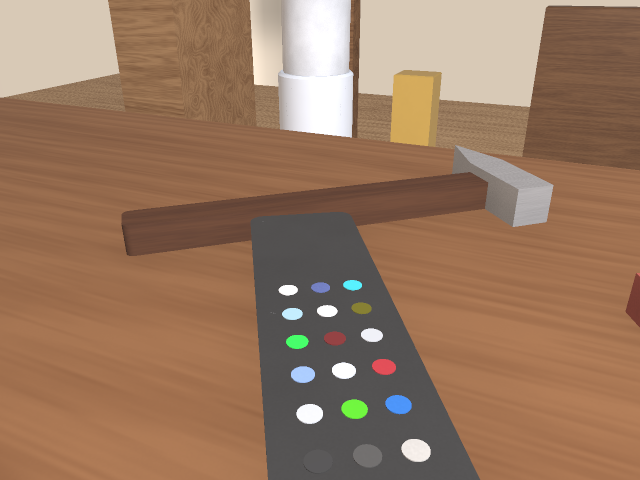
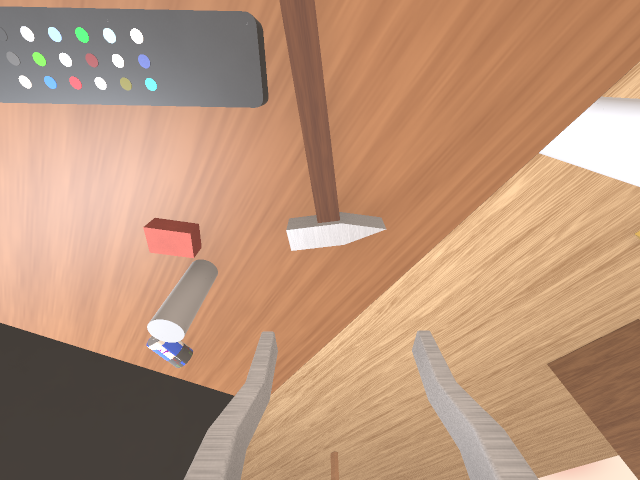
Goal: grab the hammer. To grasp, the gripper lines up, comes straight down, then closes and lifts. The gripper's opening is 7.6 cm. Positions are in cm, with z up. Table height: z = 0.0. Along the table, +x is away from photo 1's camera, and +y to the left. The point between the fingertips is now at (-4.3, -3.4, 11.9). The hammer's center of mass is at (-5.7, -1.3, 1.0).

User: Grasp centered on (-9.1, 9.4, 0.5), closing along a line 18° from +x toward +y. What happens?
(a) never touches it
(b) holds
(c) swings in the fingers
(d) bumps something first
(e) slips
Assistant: d
